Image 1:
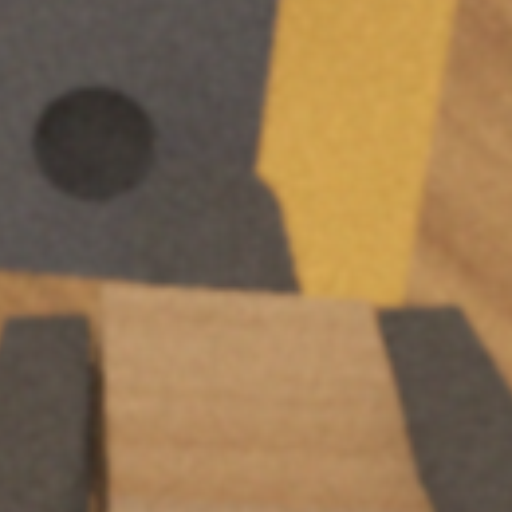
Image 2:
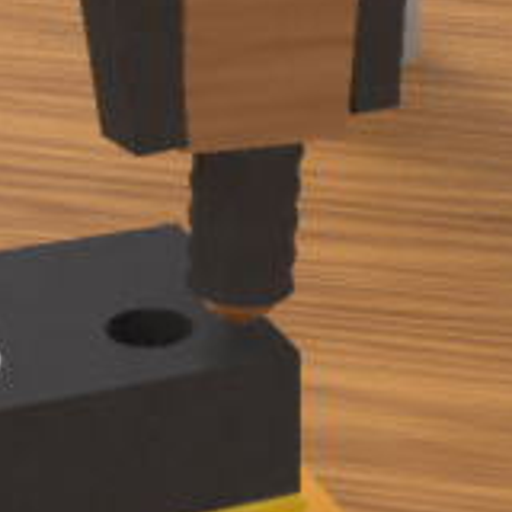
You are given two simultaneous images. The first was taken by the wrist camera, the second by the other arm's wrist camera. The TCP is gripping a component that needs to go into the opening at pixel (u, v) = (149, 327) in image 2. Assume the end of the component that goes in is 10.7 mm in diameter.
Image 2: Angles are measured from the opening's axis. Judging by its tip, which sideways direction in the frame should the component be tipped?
Right

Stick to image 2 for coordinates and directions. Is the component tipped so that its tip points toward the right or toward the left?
Its tip points toward the left.

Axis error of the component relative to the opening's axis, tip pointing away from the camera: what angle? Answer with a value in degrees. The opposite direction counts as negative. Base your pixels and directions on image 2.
2.2

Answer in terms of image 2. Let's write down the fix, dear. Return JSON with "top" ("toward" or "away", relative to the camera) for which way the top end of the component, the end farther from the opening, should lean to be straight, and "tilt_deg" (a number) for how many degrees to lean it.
{"top": "away", "tilt_deg": 2.2}

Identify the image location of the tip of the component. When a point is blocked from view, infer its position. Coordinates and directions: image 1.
(204, 203)

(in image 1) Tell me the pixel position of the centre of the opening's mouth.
(94, 144)

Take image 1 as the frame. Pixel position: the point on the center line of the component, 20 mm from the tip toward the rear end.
(221, 307)

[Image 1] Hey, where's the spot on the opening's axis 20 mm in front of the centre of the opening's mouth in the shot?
(90, 231)

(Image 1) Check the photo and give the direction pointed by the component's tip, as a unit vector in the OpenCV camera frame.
[-0.05, -0.49, 0.87]

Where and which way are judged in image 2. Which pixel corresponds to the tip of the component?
(238, 317)

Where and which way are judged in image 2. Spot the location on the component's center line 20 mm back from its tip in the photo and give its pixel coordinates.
(245, 180)

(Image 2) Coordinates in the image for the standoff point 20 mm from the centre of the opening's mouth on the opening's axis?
(143, 188)

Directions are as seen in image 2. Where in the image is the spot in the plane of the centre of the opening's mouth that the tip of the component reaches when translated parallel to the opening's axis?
(238, 327)

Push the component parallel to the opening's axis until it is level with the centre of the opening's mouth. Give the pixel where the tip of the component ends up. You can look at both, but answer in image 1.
(204, 197)

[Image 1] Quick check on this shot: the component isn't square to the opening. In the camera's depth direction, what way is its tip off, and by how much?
Toward the camera, 3.5°

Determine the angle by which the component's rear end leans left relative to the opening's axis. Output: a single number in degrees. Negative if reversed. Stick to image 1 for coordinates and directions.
-2.0

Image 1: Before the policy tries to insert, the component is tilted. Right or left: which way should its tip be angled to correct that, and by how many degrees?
Right, 2.0 degrees
